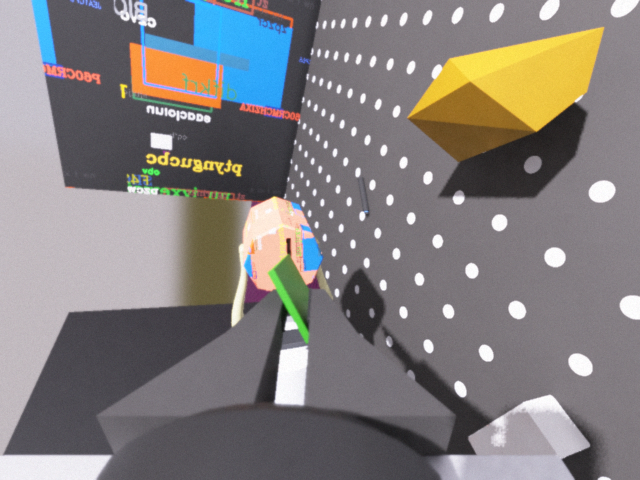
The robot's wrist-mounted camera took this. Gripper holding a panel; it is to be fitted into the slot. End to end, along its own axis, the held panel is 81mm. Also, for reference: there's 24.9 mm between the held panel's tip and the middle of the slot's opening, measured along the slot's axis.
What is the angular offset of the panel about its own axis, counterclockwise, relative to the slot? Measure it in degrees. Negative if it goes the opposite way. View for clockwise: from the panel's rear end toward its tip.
26
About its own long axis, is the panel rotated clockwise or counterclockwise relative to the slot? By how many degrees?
26° counterclockwise
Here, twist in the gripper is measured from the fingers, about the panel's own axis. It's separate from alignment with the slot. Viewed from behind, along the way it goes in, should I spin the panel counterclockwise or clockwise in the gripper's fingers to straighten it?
clockwise
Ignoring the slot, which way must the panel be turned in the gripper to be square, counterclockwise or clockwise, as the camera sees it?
It must be turned clockwise in the gripper.
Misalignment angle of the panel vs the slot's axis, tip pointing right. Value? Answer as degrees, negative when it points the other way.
5
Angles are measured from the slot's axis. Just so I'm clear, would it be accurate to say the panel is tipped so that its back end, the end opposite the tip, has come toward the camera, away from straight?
Yes
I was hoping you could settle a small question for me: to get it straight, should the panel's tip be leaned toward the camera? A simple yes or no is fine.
Yes
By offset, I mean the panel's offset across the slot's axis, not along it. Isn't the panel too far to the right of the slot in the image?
Yes
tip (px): (298,275)
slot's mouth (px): (289,257)
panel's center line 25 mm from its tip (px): (297,281)
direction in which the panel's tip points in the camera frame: [-0.03, -0.02, 1.00]
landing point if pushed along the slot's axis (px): (293,256)
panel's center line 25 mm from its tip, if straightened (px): (305,299)
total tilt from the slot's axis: 27°
